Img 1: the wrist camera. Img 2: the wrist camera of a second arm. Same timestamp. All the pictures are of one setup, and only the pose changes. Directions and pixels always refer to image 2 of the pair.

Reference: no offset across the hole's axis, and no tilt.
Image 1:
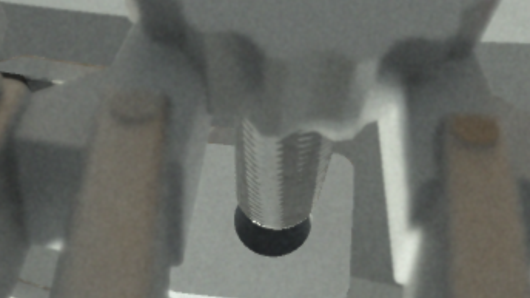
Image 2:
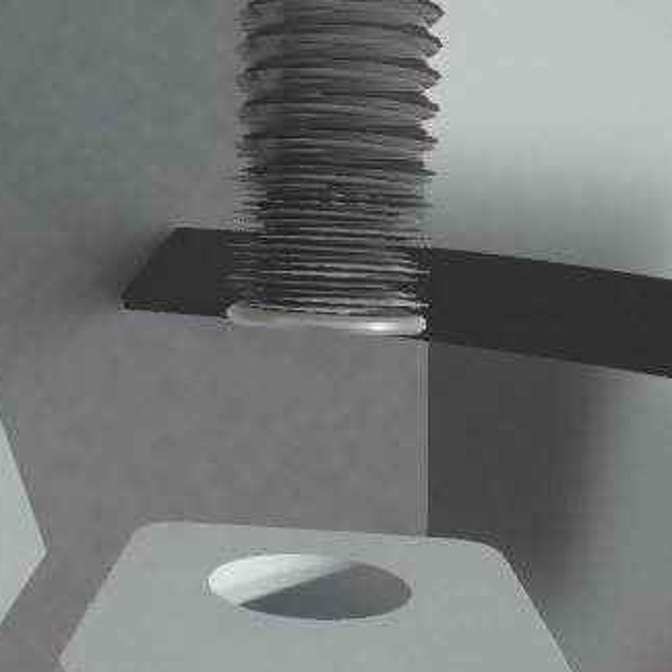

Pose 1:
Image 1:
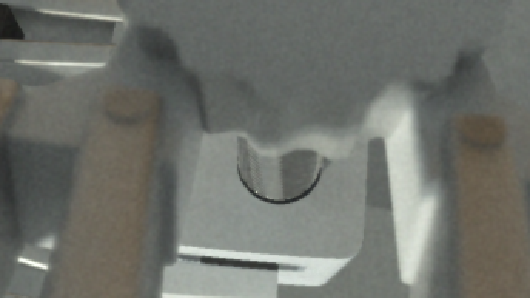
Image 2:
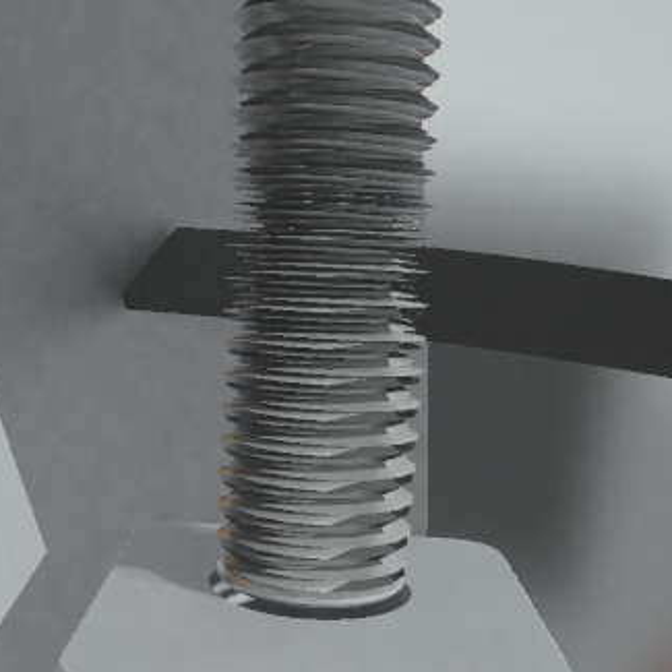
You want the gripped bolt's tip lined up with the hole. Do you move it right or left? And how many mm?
0.0 mm
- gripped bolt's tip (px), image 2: (310, 577)
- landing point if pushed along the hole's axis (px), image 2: (309, 584)

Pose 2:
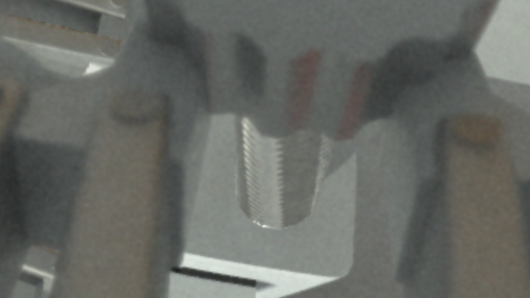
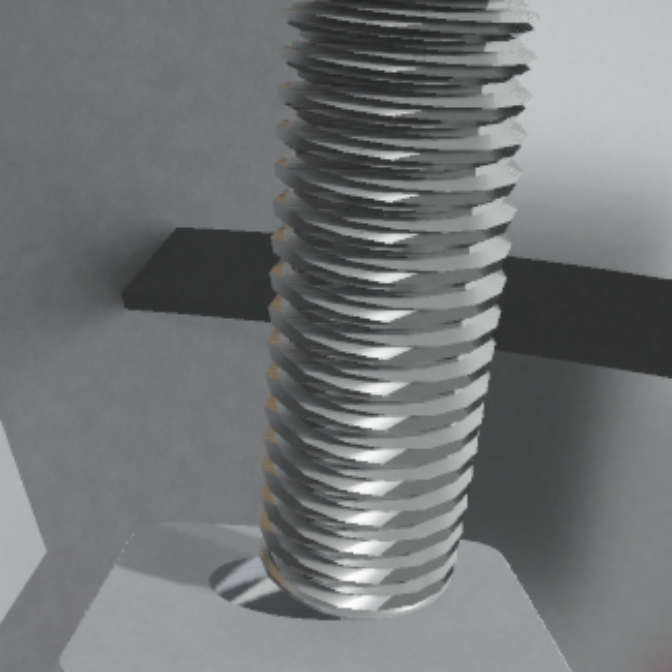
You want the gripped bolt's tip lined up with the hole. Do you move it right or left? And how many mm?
left, 4.5 mm
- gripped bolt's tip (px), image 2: (357, 559)
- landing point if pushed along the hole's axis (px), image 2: (354, 592)

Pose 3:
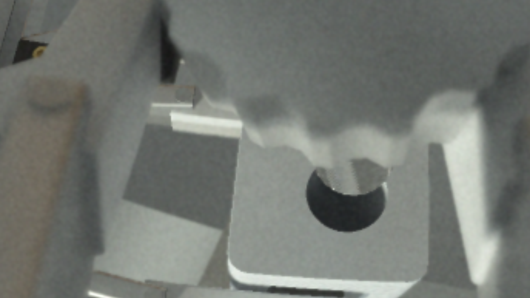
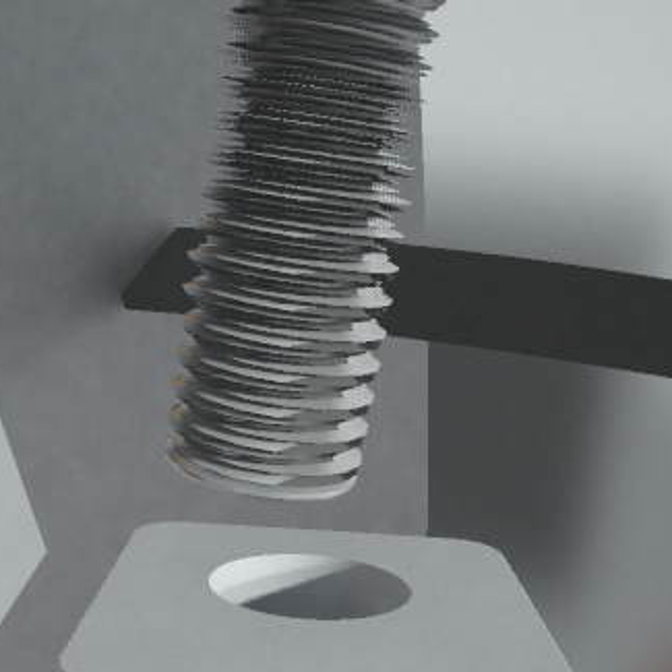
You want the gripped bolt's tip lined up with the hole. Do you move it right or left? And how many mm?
right, 5.7 mm
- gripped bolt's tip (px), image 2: (259, 466)
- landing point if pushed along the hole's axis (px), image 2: (254, 580)

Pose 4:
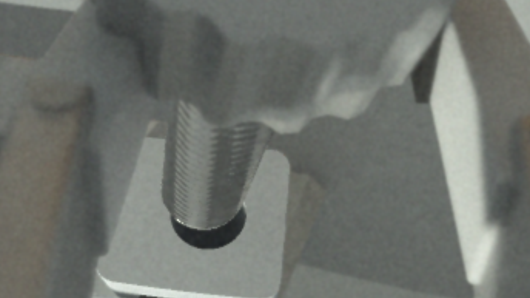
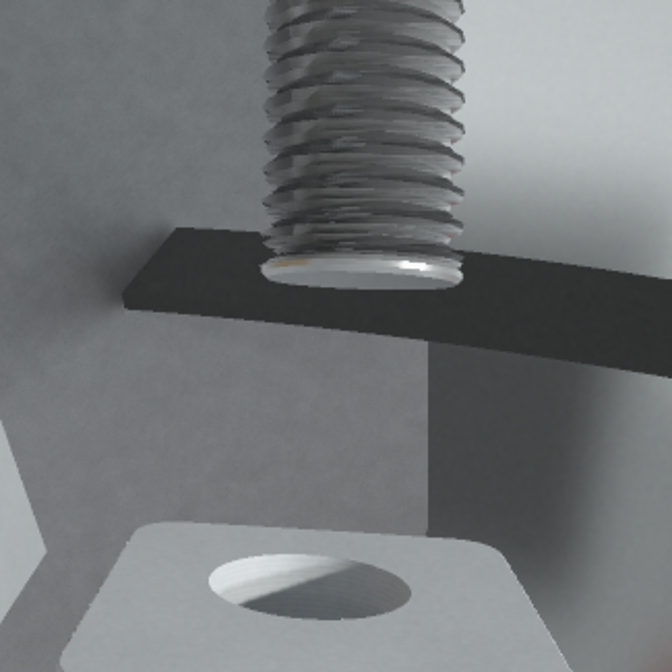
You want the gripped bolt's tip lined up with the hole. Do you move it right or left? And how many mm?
left, 3.2 mm
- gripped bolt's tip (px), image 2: (361, 281)
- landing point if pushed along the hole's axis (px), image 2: (341, 585)

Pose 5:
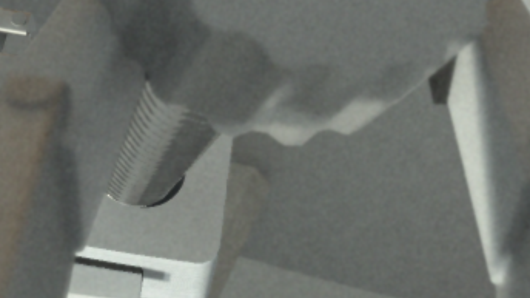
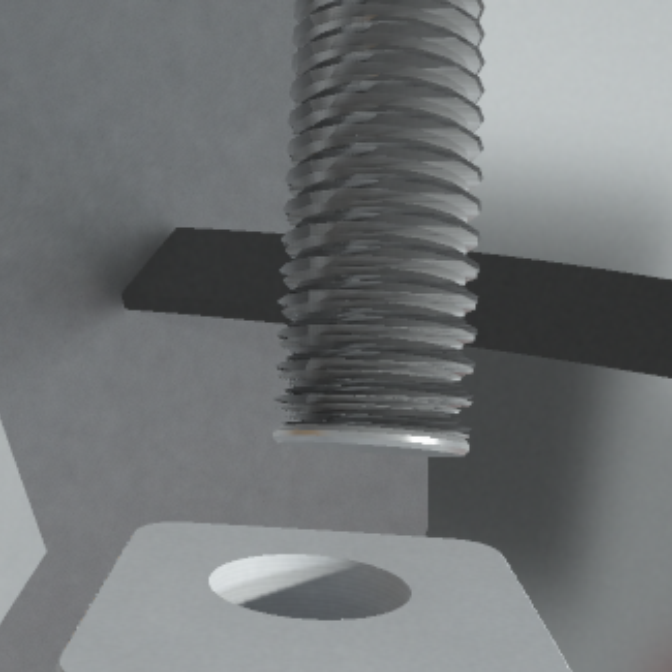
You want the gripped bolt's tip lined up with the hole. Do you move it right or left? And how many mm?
left, 5.0 mm
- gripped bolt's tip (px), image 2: (370, 449)
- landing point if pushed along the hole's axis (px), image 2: (359, 591)
